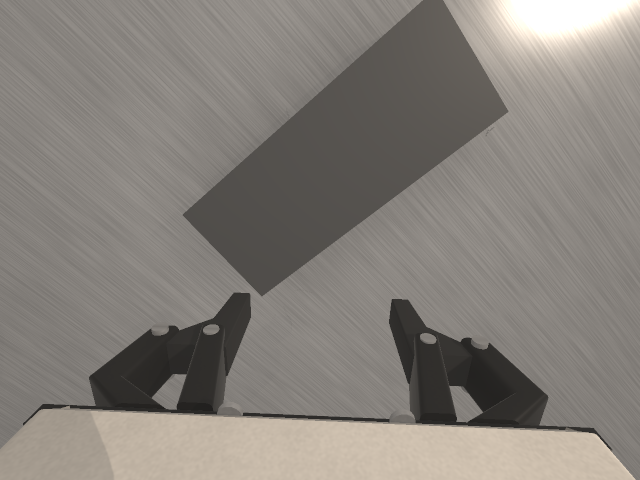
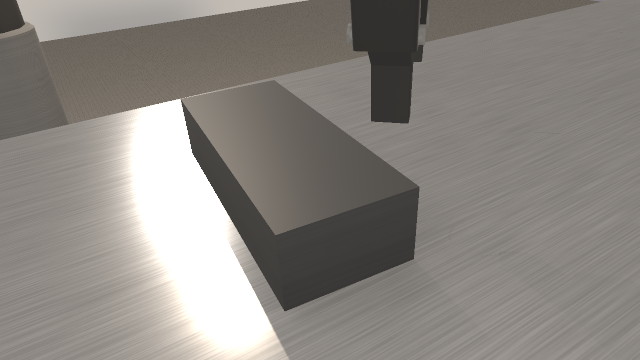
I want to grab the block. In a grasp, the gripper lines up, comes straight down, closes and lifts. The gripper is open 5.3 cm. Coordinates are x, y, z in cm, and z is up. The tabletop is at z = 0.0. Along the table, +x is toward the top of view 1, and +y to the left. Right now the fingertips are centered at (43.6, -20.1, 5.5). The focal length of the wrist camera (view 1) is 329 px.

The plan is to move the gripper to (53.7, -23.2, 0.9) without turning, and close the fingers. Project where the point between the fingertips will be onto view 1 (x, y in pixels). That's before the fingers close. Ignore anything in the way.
(399, 32)

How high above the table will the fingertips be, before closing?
0.9 cm

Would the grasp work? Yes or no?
No

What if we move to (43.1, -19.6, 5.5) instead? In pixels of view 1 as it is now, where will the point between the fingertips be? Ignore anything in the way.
(308, 318)
